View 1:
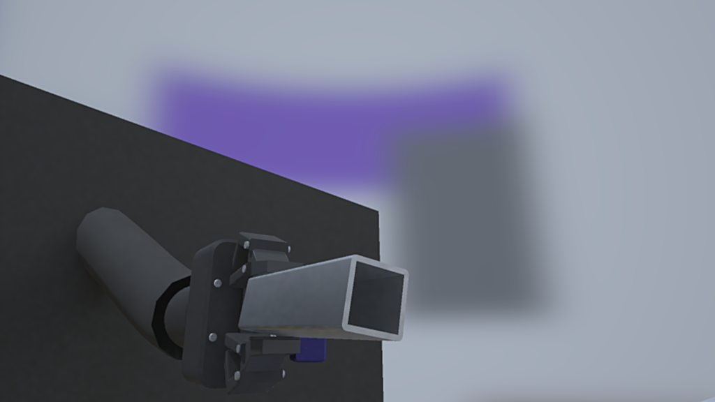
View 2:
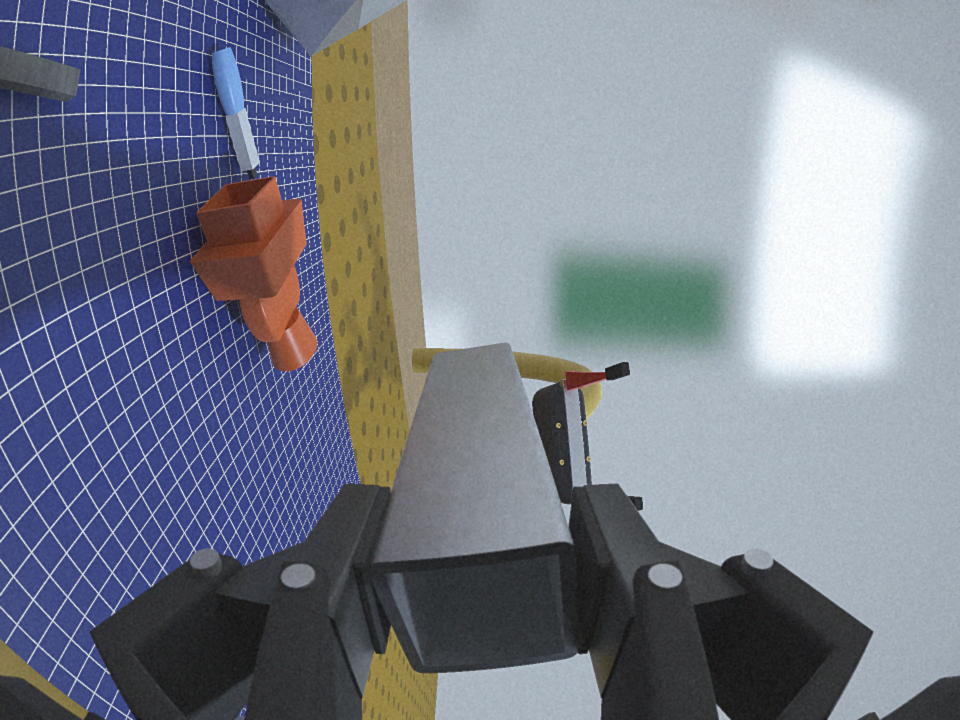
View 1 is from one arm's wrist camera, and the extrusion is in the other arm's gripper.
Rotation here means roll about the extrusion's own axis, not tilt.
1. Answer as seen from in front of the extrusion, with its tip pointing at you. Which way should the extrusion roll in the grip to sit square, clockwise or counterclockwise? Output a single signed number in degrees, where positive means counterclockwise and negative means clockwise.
9

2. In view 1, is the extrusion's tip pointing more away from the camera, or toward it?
Toward

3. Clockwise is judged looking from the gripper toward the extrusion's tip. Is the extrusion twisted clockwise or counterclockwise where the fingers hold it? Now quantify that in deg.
9° counterclockwise

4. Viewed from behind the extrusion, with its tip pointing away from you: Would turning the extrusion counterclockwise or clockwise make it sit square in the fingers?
Clockwise
